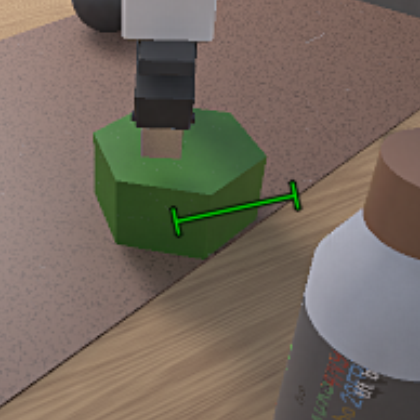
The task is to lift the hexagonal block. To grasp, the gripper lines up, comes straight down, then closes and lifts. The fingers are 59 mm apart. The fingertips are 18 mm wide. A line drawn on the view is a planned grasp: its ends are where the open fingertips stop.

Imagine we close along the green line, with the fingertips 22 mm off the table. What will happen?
A finger hits the hexagonal block on the way in.
